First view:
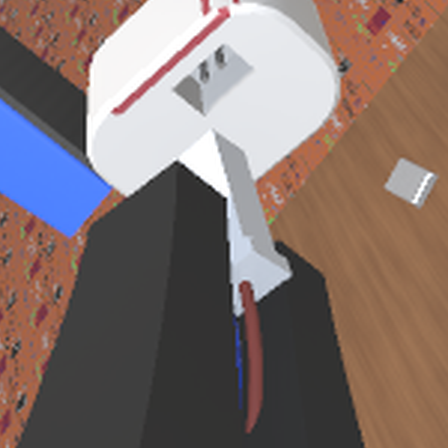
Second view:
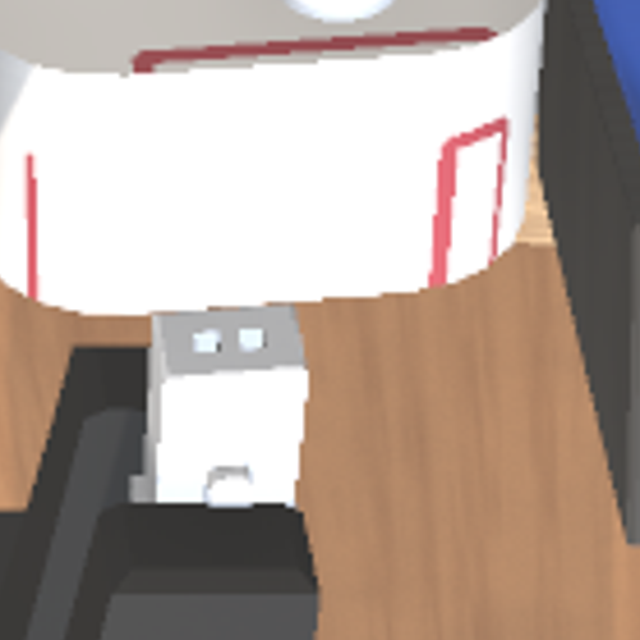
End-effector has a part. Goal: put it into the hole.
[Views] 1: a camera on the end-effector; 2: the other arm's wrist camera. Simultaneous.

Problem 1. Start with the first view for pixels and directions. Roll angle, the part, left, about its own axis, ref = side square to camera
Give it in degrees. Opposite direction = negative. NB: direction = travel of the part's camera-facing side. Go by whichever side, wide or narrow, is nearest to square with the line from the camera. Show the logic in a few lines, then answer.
Across its leading end, its midline runs from (174,183) to (227,138)
Square to the camera, that would run from (164,171) to (237,151)
So it's rolled about 33° left
Final answer: 33
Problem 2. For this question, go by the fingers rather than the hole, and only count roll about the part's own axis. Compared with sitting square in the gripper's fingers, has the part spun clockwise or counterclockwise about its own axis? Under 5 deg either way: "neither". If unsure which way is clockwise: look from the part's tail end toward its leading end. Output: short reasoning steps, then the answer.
Across its leading end, its midline runs from (174,183) to (227,138)
Square in the fingers, that would run from (174,183) to (227,138)
So it's rolled about 0°
Final answer: neither
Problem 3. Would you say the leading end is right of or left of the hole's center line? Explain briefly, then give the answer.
Leading end at (200,161), hole at (214,80)
Gap along the axis ≈ 9.4 mm
Pushed straight in, it lands at (195,114)
Its miss has a component of 23.0 px left
Scale that way ≈ 8.9 px/mm
Offset = 23.0 / 8.9 = 2.6 mm
Final answer: Left
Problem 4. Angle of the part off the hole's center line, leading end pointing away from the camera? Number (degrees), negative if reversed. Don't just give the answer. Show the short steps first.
If it were straight, the part would be seen about 35° from end-on
It's seen about 43° from end-on
Its tail end leans 43 - 35 = 8° away from the camera, so its leading end points toward the camera
Final answer: -8
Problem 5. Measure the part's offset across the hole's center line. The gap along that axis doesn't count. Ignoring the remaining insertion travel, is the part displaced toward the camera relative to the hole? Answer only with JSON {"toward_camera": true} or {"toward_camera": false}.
{"toward_camera": false}
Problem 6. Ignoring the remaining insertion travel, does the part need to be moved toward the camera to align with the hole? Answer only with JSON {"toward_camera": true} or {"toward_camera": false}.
{"toward_camera": true}
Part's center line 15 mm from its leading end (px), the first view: (228,266)
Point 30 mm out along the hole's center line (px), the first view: (240,254)
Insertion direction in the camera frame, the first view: [-0.08, -0.50, 0.86]
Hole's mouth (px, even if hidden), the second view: (323,226)
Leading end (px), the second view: (230,340)
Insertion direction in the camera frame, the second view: [0.01, -0.75, -0.66]
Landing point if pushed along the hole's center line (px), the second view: (233,213)
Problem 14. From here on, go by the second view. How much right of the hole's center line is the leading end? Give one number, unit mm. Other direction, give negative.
-4.8
